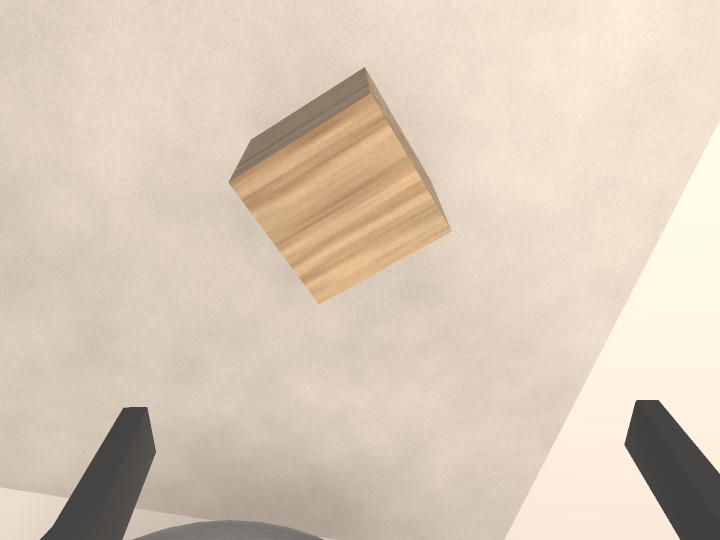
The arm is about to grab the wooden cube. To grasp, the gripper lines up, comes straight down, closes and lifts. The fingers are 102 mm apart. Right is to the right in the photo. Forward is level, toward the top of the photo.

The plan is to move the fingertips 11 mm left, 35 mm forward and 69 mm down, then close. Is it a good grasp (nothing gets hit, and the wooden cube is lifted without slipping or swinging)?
Yes.

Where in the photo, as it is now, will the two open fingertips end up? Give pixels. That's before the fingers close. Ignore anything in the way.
(161, 170) and (515, 168)

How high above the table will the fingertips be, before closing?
10 mm

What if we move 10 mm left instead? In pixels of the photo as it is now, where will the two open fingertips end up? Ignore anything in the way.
(106, 431) and (585, 424)

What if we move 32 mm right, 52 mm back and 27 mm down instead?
(315, 502) and (662, 496)

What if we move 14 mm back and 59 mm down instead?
(212, 335) and (540, 332)
